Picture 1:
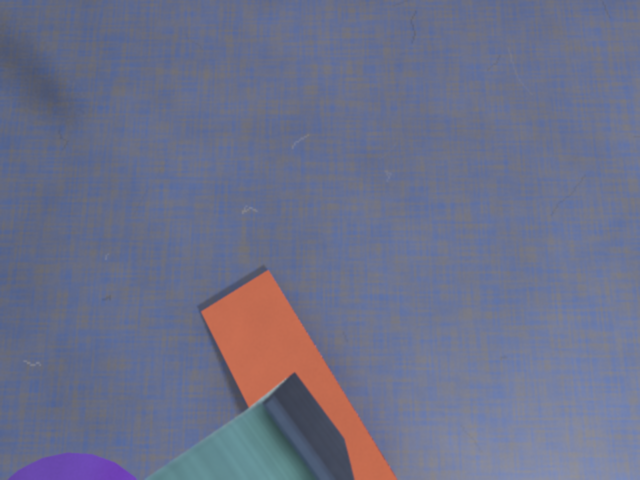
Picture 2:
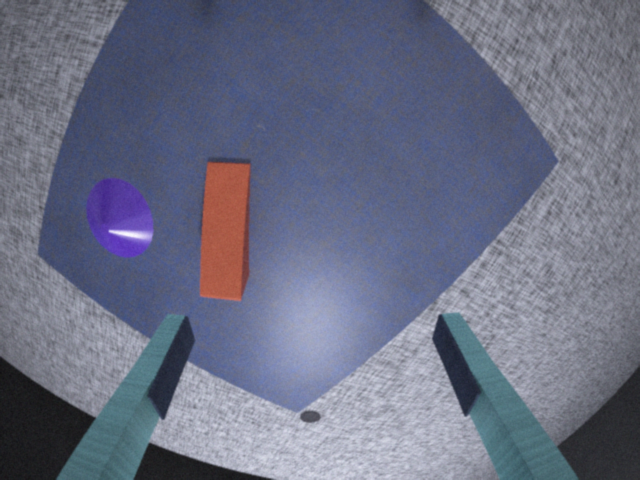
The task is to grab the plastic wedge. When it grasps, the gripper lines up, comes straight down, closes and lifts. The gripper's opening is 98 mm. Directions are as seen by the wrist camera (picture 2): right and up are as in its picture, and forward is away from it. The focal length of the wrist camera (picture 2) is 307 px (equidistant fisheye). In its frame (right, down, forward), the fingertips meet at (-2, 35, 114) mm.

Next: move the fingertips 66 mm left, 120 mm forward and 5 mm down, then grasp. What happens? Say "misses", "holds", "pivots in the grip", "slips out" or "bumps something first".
misses
